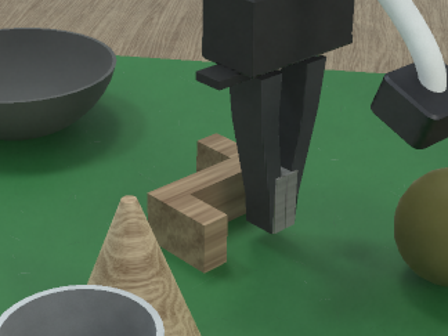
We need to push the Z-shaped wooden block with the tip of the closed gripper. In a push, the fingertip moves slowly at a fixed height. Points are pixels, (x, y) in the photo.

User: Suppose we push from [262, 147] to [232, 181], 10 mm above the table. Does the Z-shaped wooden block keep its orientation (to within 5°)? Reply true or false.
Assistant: true
